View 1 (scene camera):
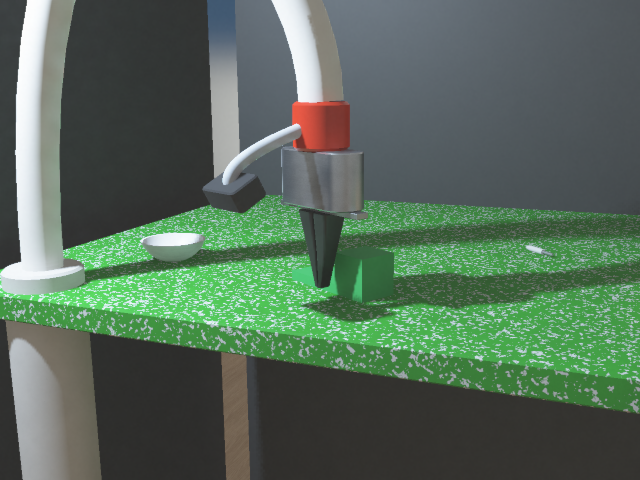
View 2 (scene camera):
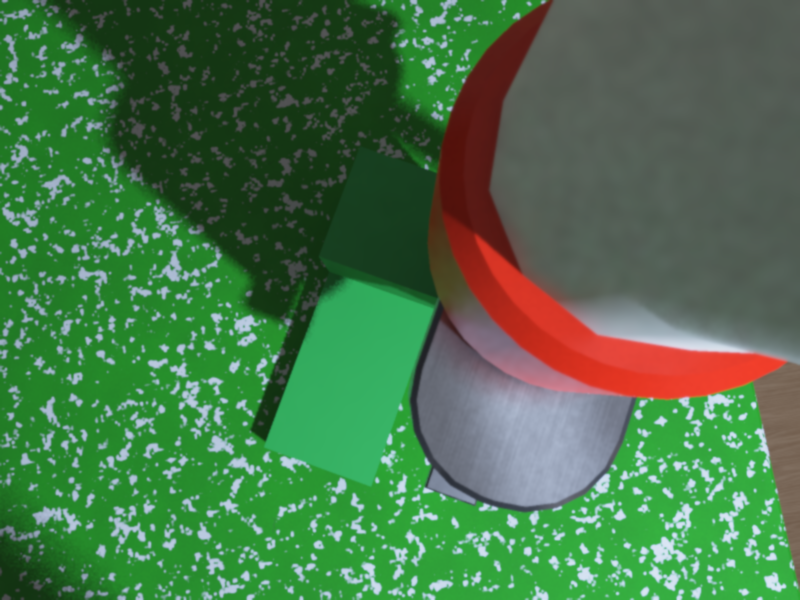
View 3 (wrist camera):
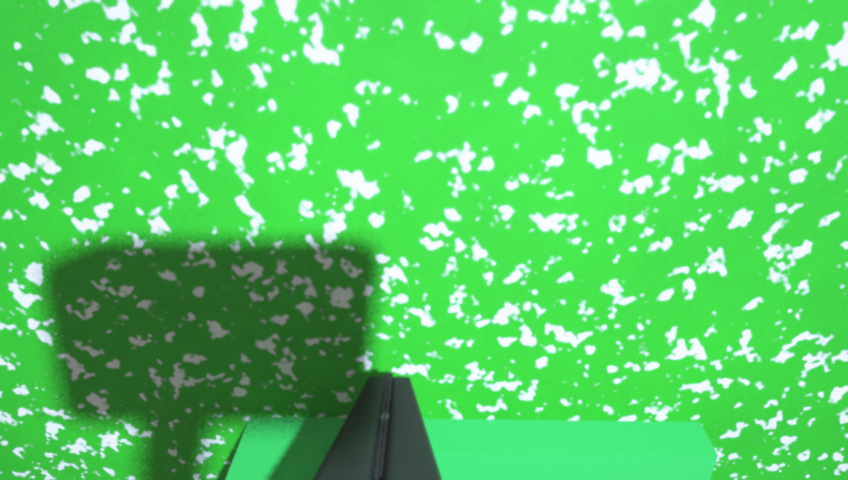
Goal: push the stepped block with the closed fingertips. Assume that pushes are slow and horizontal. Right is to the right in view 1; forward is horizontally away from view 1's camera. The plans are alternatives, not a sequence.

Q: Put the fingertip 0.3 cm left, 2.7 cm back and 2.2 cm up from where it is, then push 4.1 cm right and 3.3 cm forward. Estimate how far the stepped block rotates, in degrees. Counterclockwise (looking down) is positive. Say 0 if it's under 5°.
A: 13

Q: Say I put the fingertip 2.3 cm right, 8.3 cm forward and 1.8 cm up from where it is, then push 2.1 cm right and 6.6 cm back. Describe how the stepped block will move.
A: It slides, and turns clockwise by about 10° (seen from above).

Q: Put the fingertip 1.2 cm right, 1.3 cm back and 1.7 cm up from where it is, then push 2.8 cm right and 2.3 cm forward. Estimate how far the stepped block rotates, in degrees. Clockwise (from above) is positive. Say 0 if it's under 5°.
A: -15

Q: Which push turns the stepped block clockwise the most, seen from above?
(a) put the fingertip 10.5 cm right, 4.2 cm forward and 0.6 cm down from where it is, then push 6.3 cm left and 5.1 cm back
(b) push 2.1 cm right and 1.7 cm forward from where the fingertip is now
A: (a)

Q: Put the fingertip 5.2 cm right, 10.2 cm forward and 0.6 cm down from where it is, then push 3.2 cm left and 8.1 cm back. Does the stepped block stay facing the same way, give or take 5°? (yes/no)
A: no

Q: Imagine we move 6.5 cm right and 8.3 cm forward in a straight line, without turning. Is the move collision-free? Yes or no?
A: No

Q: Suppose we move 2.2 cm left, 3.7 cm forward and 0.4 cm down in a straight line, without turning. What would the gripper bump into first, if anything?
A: Nothing

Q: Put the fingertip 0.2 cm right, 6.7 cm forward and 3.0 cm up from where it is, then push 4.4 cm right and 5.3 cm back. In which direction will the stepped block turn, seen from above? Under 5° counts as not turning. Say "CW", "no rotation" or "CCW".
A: no rotation

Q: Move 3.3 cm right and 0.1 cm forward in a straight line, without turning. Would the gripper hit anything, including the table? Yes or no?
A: Yes

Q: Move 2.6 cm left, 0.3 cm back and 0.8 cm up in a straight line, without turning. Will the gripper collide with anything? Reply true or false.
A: false

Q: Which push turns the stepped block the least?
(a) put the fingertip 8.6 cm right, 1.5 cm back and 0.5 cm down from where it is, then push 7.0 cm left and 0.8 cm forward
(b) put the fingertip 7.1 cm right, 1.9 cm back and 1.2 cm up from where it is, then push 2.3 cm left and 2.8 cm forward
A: (b)

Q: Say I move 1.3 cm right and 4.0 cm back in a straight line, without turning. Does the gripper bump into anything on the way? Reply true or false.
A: false

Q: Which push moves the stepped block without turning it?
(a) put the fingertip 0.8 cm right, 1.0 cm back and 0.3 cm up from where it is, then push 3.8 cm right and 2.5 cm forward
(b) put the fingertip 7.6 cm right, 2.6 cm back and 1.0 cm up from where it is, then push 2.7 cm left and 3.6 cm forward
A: (b)
